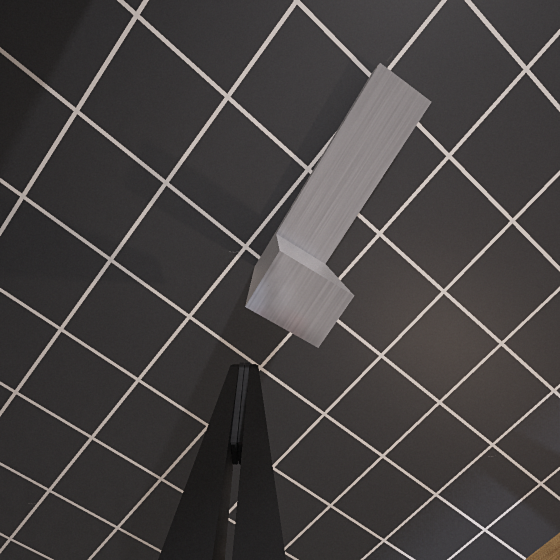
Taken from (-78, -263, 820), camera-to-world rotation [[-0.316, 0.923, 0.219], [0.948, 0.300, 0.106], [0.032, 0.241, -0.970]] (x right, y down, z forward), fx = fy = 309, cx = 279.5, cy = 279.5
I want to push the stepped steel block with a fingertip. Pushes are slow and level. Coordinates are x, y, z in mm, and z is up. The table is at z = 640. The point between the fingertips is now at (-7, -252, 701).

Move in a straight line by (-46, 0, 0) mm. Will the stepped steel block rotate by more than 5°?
Yes.

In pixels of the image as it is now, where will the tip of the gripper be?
(279, 274)

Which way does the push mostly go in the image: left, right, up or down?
up

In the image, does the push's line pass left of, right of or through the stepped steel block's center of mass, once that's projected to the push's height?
Left of it
